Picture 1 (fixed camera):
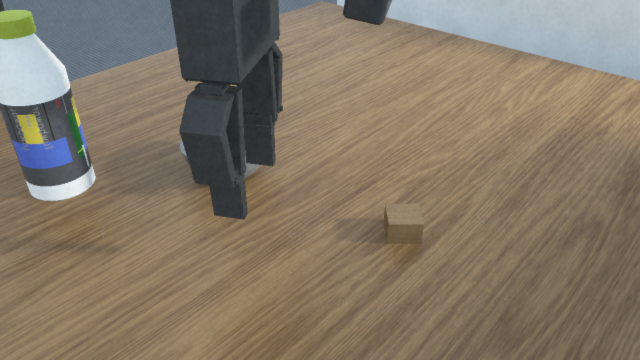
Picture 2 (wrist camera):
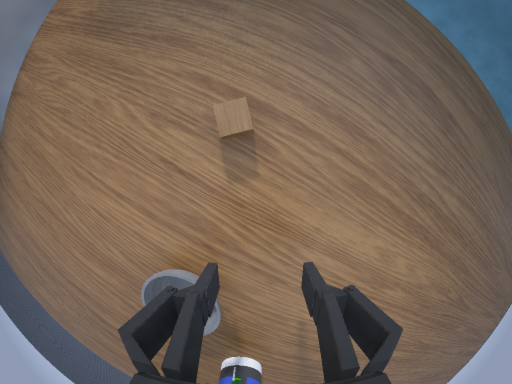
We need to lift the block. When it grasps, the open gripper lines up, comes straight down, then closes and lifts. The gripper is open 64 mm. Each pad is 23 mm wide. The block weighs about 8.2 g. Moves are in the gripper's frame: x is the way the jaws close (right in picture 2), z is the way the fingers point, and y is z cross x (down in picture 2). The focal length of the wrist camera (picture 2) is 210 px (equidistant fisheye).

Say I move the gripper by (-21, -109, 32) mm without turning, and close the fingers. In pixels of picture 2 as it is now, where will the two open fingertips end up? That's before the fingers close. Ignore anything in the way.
(196, 134) and (273, 132)

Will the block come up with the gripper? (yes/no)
yes

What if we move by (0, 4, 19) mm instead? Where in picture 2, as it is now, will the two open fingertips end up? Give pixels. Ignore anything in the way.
(222, 267) and (297, 267)
